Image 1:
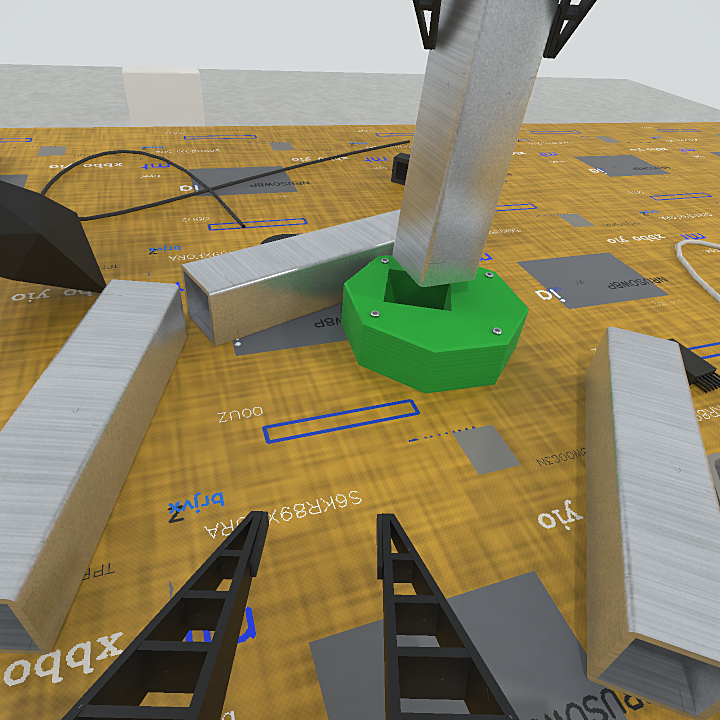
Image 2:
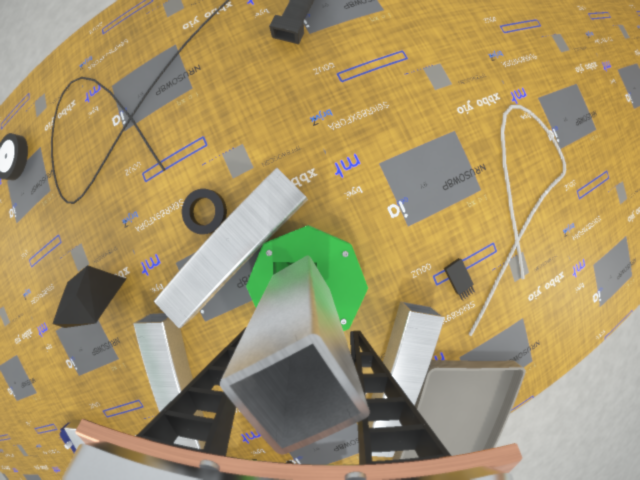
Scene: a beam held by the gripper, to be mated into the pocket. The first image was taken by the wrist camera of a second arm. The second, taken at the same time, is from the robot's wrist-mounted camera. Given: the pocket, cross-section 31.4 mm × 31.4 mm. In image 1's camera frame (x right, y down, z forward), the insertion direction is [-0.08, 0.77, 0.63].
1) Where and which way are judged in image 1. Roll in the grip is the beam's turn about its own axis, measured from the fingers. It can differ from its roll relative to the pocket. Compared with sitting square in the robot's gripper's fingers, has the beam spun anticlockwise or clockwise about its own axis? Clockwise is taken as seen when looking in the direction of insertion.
Anticlockwise
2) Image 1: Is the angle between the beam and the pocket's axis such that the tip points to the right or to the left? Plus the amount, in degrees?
Left, 2 deg
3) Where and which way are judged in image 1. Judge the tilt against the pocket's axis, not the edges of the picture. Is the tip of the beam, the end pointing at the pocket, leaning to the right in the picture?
No
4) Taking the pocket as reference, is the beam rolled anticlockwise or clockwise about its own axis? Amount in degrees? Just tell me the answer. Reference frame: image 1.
Anticlockwise, 31 deg
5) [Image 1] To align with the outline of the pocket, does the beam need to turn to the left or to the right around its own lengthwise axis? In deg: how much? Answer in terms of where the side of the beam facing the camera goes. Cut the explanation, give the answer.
Left, 31 deg
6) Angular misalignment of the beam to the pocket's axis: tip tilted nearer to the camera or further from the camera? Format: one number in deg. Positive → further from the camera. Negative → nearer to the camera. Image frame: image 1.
1
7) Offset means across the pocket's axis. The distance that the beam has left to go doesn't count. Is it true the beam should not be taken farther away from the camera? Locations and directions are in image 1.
Yes
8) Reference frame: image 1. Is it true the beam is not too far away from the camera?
No
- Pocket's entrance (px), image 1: [418, 288]
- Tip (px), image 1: [432, 266]
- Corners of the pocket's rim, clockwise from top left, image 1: [388, 268], [450, 277], [451, 311], [383, 301]
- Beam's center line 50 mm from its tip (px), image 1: [458, 159]
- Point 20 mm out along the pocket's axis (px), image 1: [425, 251]
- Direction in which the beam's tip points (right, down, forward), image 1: [-0.12, 0.76, 0.64]
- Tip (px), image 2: [300, 284]
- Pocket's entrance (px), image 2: [294, 284]
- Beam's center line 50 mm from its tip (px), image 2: [299, 305]
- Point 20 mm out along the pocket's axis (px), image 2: [292, 290]
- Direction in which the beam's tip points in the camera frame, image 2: [-0.06, -0.09, 0.99]
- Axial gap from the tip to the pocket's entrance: 11.6 mm
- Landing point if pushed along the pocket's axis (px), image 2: [301, 280]
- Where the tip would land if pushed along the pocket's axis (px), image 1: [428, 287]
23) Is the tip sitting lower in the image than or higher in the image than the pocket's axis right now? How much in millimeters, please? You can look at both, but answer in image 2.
Higher, 2.3 mm
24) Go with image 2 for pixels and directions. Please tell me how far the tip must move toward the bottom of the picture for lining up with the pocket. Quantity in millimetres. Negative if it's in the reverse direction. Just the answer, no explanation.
2.3
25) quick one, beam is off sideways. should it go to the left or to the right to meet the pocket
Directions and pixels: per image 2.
to the left
